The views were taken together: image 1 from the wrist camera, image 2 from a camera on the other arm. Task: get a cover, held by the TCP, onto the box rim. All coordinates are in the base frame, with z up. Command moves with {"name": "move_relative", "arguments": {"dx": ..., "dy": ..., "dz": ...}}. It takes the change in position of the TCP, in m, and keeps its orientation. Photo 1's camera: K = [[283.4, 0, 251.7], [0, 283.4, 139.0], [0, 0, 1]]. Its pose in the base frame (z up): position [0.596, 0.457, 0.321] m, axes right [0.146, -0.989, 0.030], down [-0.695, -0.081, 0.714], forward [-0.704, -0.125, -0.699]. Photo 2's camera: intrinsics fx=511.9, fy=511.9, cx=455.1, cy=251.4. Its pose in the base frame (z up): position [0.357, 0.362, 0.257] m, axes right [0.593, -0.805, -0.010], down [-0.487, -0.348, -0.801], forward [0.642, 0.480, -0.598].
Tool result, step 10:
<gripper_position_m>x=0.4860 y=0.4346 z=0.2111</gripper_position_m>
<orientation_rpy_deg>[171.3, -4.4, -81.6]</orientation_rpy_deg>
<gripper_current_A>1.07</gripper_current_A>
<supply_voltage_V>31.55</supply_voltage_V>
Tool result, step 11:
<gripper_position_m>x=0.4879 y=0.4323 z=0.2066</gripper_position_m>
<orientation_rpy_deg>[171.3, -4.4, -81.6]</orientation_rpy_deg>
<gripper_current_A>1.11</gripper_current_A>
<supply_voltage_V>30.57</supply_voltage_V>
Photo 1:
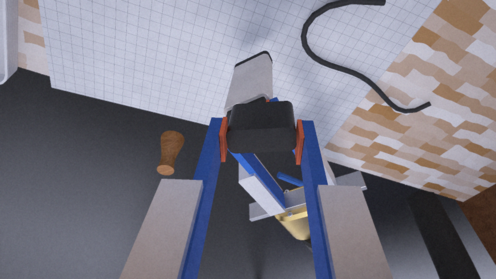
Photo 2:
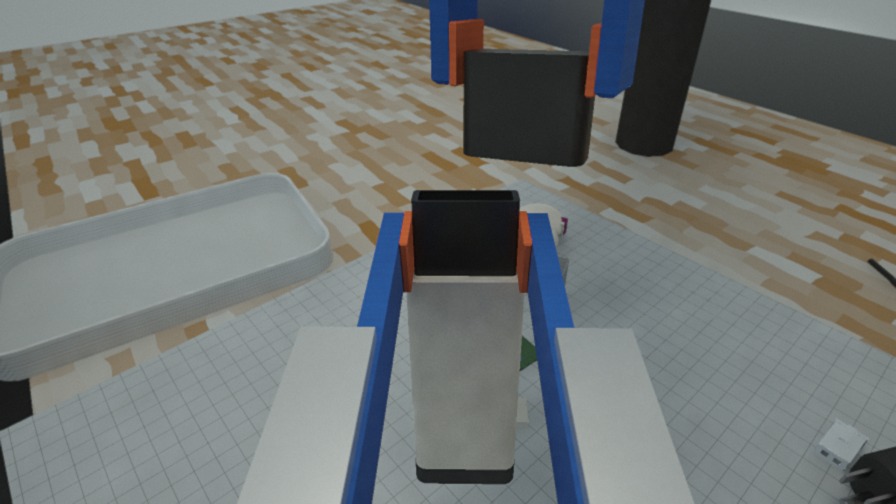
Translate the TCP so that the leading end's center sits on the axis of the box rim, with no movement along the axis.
{"name": "move_relative", "arguments": {"dx": -0.0187, "dy": 0.0089, "dz": 0.0019}}
